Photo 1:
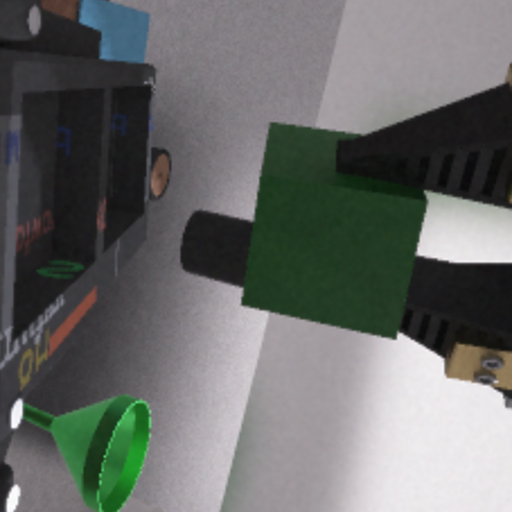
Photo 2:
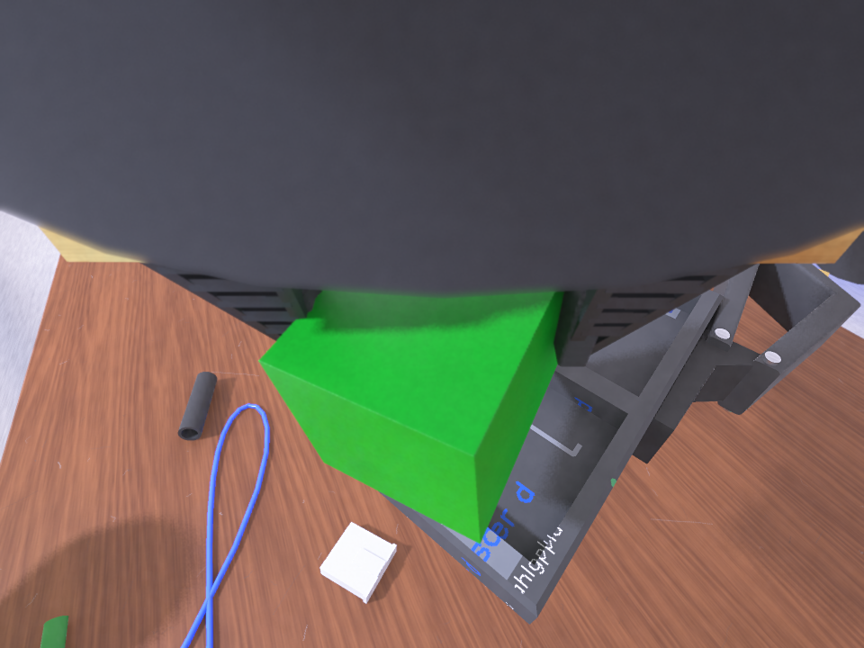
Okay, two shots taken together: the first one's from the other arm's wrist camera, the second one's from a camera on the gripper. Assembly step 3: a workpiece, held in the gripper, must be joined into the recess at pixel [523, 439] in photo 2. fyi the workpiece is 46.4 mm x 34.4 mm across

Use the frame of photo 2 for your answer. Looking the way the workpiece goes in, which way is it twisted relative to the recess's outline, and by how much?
Counterclockwise, 12°
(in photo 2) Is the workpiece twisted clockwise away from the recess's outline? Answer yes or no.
No
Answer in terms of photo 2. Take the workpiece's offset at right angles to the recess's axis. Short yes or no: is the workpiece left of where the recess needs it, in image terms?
Yes
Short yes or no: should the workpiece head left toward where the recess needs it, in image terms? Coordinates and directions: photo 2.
No
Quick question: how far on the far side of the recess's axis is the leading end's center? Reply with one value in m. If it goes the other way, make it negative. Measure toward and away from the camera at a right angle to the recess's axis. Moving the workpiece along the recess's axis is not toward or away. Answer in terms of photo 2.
-0.0092
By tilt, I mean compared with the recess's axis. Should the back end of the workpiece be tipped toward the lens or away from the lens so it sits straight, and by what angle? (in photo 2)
Toward the lens, 2°
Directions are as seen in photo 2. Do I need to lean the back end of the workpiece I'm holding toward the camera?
Yes.
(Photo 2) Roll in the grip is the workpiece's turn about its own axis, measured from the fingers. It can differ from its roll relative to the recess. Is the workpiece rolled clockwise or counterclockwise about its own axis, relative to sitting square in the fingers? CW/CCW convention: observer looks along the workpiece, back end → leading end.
Clockwise
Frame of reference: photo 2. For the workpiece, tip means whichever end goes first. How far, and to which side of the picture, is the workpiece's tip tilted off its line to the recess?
4° to the right
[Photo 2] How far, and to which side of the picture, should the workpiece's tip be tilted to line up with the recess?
4° to the left
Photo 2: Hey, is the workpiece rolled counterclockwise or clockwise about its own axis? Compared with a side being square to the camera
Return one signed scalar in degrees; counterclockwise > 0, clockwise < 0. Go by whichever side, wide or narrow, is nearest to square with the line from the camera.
-33
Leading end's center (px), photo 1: (256, 205)
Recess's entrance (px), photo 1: (130, 159)
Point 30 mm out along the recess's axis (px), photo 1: (251, 170)
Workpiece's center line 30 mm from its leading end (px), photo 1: (379, 227)
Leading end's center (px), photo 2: (451, 403)
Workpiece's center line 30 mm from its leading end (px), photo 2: (439, 307)
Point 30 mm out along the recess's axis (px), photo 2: (538, 382)
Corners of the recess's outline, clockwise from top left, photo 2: (515, 347), (628, 413), (534, 565), (412, 466)
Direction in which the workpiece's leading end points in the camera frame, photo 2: [0.10, 0.66, 0.75]
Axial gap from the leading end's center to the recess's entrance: 0.0315 m
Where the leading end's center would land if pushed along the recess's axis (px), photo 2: (452, 459)
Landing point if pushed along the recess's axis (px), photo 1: (139, 193)
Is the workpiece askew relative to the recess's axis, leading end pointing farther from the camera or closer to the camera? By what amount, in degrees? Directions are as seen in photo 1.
Closer, 1°
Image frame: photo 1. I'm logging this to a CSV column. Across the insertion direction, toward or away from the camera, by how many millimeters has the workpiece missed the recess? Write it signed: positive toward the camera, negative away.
-18.3
